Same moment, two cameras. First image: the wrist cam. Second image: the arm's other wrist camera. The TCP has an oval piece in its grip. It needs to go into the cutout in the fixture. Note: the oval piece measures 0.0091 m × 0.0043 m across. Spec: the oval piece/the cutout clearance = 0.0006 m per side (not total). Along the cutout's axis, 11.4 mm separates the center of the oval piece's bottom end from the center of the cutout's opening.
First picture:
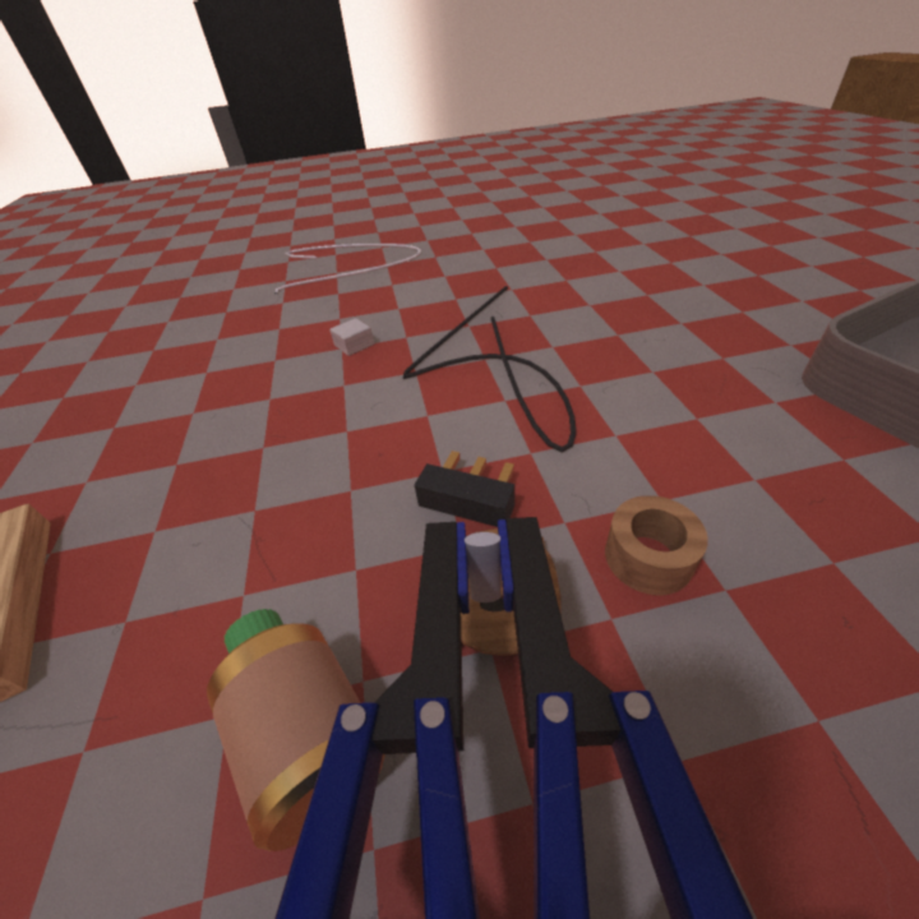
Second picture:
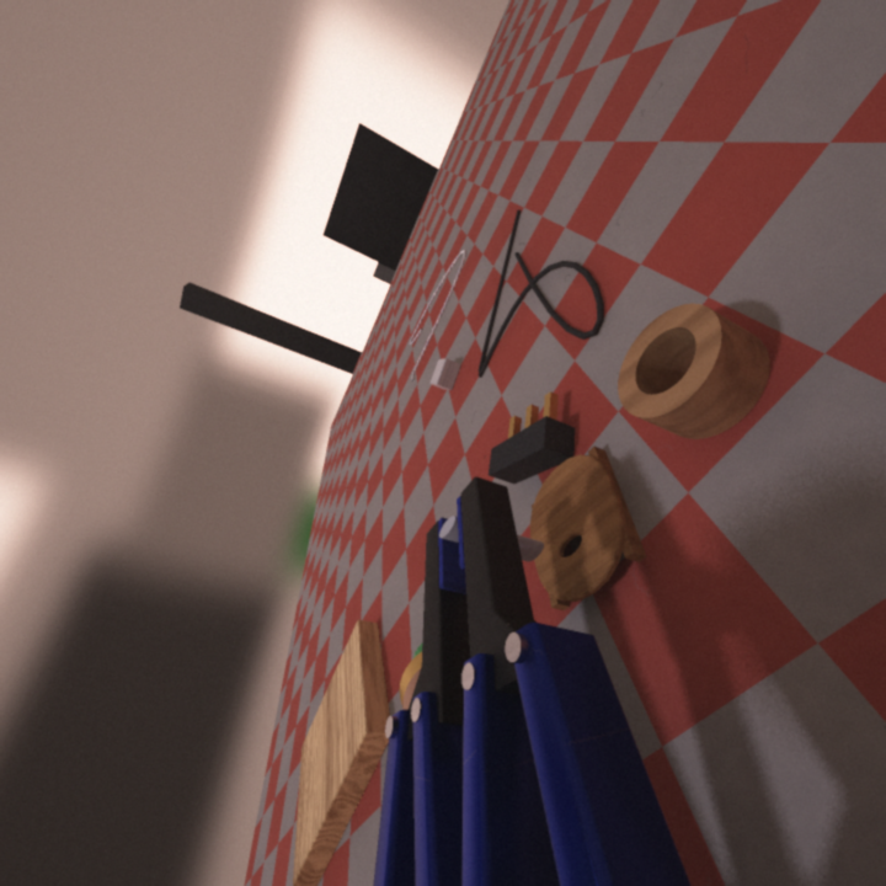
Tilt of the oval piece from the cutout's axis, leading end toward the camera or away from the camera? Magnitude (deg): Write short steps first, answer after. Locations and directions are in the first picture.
If it were straight, the oval piece would be seen about 29° from end-on
It's seen about 29° from end-on
Its back end leans 29 - 29 = 0°
Answer: 0°
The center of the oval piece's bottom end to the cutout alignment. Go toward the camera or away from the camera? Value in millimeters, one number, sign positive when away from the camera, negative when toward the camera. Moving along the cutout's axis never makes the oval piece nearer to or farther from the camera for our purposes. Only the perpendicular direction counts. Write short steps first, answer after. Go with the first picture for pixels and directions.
The first picture: leading end at (485, 595), cutout at (495, 603)
The second picture: leading end at (534, 551), cutout at (569, 545)
Let g be the gap along the axis, d the offset away from the first picture's camera, and s the offset to the right in the first picture
s ≈ -2.9 mm
In the first picture it looks 2.1 mm out along the axis: 0.47 g + 0.88 d + 0.02 s = 2.1
In the second picture it looks 8.9 mm out along the axis: 0.79 g + 0.39 d - 0.48 s = 8.9
Solving: g = 11.3 mm, d = -3.6 mm
Answer: 3.6
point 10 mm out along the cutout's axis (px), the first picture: (495, 586)
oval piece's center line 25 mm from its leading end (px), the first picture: (482, 547)
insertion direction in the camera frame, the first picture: [0.07, 0.71, 0.70]
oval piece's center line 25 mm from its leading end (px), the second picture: (459, 530)
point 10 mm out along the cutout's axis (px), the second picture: (542, 537)
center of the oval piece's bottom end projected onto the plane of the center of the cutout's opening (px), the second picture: (566, 560)
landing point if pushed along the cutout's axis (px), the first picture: (487, 614)
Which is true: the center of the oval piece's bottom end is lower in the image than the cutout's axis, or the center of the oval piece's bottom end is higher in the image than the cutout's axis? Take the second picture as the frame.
lower
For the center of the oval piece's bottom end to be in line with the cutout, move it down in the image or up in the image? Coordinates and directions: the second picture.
up
